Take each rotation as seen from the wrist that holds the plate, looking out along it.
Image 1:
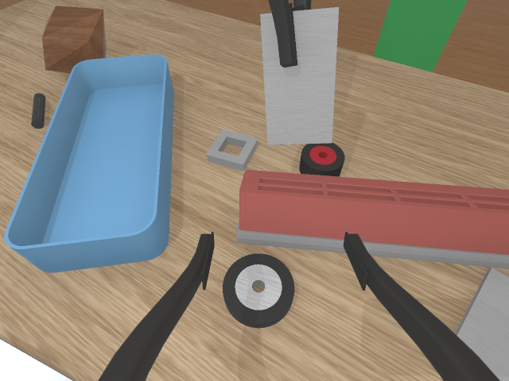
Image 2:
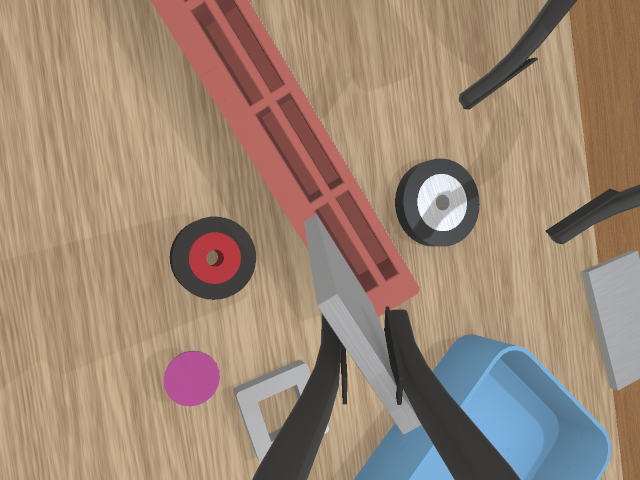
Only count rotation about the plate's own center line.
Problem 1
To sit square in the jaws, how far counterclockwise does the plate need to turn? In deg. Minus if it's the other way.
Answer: -31
